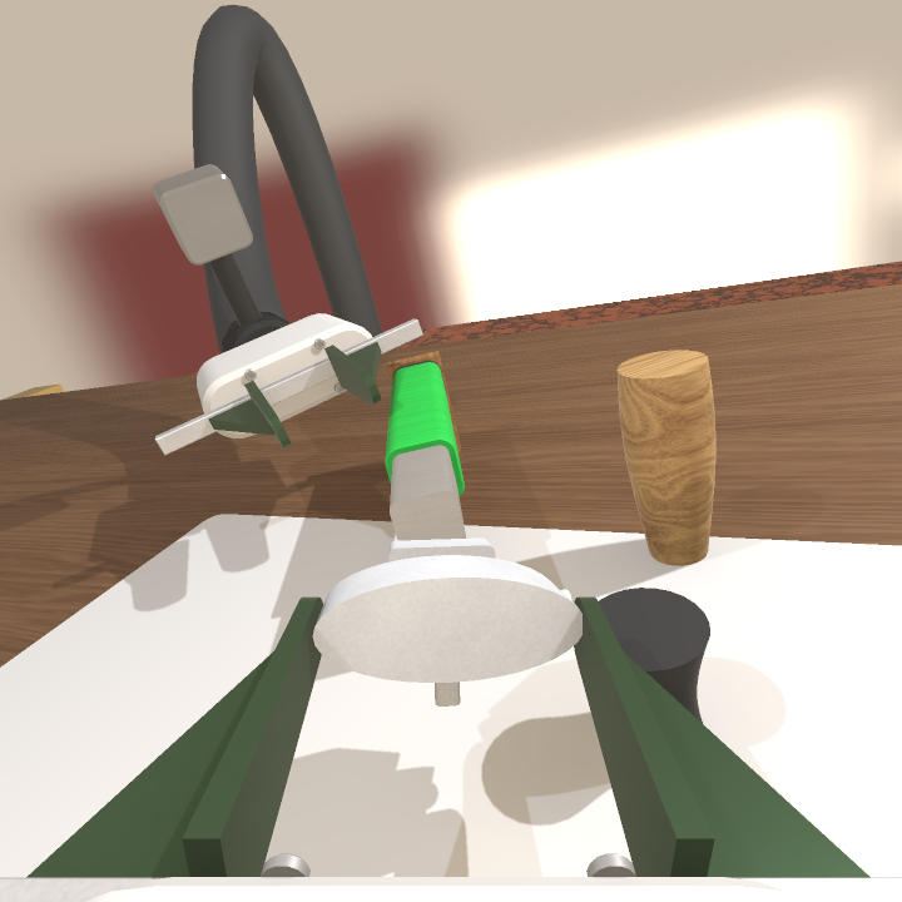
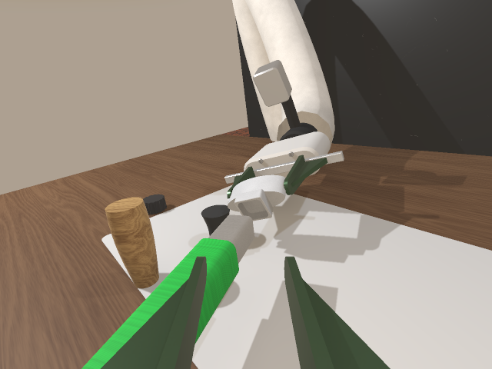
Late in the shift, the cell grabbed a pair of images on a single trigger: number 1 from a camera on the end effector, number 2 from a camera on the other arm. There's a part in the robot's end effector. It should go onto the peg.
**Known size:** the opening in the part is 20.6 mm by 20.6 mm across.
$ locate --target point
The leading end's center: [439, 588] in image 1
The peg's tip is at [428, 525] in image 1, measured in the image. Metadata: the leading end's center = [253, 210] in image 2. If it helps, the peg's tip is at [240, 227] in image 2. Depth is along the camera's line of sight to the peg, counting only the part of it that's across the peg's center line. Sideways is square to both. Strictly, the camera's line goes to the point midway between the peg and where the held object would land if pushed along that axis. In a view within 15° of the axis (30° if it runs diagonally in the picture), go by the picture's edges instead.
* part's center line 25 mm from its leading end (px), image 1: [449, 622]
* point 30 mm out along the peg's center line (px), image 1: [432, 588]
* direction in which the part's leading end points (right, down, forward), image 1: [-0.10, -0.02, 1.00]
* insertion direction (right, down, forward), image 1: [-0.06, -0.37, 0.93]
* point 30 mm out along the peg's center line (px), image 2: [255, 208]
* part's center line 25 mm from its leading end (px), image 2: [258, 189]
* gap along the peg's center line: 29.3 mm
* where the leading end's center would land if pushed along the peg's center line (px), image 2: [239, 228]
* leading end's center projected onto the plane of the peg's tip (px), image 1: [434, 527]
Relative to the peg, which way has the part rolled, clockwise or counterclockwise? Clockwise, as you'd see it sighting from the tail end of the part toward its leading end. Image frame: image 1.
clockwise
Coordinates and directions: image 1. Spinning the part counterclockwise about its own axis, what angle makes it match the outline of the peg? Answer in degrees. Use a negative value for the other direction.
13
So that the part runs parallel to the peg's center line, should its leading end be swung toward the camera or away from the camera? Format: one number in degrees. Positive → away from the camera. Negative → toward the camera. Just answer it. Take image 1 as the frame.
-20
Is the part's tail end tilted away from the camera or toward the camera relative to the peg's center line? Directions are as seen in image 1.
toward
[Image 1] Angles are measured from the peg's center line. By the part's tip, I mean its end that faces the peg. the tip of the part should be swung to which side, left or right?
right
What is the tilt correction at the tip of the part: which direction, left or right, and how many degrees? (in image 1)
Right, 3°
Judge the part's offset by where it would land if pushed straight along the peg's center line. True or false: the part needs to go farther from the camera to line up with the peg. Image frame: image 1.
False
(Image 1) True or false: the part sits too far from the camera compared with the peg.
True
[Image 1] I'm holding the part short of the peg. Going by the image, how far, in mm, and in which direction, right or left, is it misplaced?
1.7 mm, right
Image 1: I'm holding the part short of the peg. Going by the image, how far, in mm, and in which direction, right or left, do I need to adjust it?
1.7 mm, left
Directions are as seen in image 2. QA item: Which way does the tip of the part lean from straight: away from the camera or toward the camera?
The tip leans 11° away from the camera.
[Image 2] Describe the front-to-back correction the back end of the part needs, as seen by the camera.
Leaning away from the camera
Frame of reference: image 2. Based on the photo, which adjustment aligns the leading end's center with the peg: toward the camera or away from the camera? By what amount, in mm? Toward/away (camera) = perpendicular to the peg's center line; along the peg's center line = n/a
toward, 1.9 mm
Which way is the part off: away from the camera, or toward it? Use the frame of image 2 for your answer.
away
